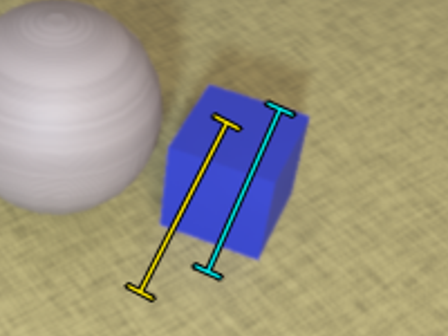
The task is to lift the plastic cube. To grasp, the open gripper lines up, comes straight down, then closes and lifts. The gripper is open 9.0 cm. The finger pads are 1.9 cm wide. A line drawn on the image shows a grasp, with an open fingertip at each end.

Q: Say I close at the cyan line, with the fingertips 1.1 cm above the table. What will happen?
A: It's held firmly, and lifts cleanly.
